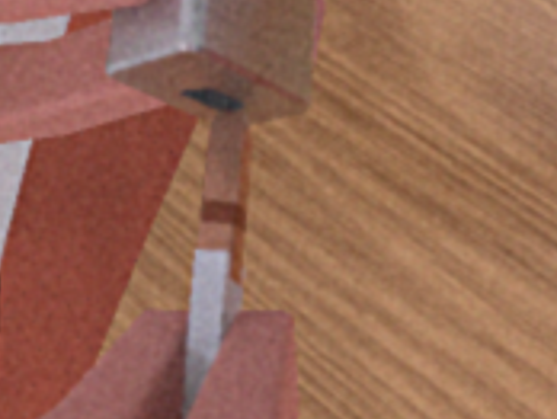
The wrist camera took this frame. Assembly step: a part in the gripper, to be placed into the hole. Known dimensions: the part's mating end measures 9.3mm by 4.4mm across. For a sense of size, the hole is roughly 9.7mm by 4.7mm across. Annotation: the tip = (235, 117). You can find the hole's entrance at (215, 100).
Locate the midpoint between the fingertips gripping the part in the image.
(219, 363)
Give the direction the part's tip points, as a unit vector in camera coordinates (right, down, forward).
[0.05, -0.97, 0.25]
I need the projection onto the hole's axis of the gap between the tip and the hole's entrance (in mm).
1.0 mm
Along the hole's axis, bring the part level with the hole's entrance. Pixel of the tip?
(235, 110)
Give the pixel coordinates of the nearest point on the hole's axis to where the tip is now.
(214, 107)
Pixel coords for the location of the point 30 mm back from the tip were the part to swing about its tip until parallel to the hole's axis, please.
(225, 349)
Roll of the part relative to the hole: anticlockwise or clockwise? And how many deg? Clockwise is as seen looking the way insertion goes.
Clockwise, 29°
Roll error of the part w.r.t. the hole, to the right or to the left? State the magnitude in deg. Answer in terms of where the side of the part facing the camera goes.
Right, 29°
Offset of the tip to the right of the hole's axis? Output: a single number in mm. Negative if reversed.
2.7
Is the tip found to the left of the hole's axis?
No
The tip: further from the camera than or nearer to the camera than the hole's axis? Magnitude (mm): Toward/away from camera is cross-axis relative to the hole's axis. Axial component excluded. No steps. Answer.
Further, 3.1 mm
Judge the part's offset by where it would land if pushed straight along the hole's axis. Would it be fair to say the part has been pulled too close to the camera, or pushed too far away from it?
pushed
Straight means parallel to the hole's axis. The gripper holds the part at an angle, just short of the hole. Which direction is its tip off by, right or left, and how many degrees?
Right, 3 degrees
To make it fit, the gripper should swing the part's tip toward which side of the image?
Left
